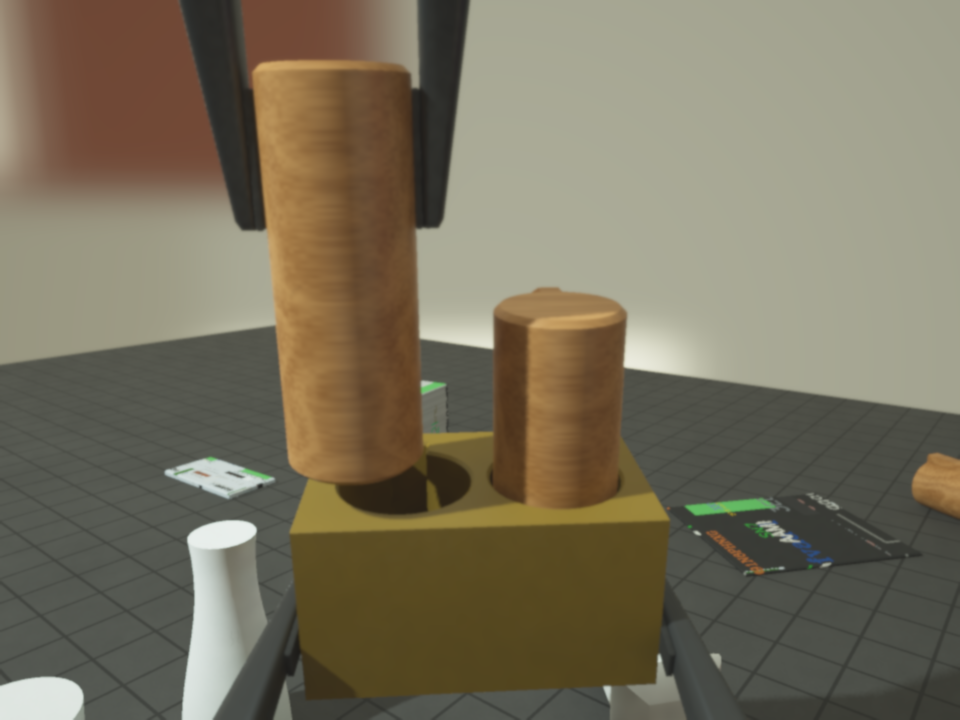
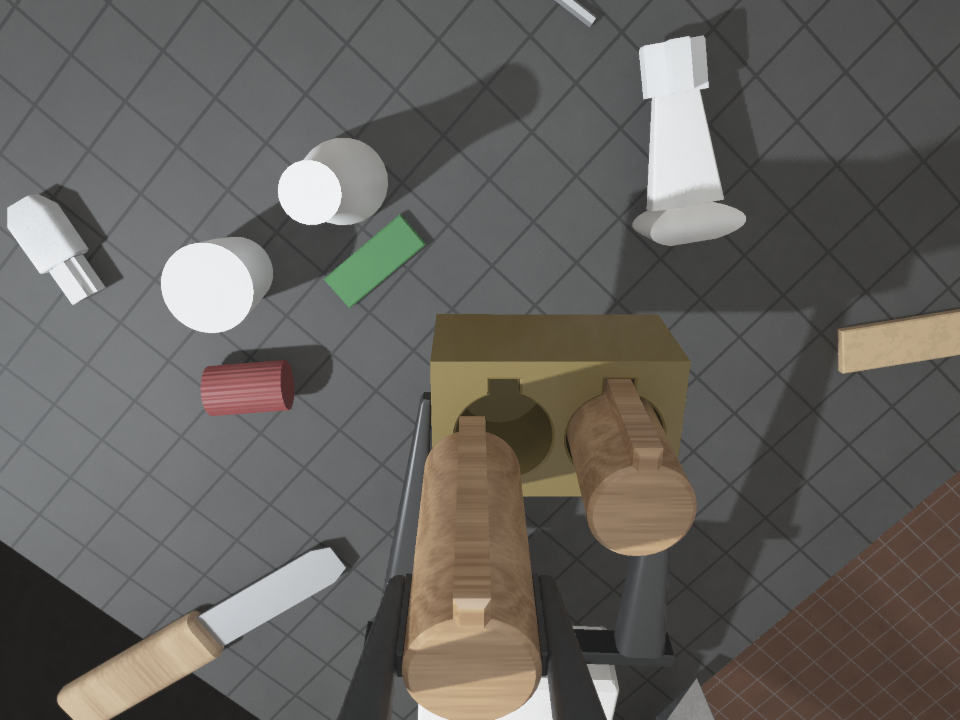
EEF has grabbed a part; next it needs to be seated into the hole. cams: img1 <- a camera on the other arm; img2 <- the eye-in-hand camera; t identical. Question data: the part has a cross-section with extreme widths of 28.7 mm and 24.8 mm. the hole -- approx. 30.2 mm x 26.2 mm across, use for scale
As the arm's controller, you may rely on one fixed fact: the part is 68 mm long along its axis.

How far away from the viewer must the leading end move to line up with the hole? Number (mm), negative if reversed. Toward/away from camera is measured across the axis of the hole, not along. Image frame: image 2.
-4.8
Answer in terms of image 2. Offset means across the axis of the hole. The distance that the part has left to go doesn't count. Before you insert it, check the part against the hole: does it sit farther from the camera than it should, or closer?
Farther
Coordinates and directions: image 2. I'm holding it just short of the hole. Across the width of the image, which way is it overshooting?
To the left.
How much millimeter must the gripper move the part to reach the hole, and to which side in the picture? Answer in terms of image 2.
8.7 mm to the right
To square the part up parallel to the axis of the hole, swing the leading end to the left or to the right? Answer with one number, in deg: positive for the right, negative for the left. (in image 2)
0
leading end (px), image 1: (357, 456)
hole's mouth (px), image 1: (405, 479)
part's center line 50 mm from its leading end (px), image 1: (340, 183)
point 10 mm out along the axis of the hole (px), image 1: (403, 433)
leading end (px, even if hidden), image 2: (472, 469)
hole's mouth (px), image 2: (503, 437)
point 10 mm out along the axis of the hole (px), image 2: (505, 457)
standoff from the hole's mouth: 7.7 mm
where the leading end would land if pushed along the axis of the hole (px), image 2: (472, 454)
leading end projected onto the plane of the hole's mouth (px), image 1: (359, 493)
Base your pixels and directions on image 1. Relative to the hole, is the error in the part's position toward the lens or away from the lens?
Toward the lens
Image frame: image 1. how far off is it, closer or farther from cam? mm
closer, 4.4 mm
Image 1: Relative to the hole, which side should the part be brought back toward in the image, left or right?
Right
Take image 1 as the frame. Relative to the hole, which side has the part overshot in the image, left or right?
Left
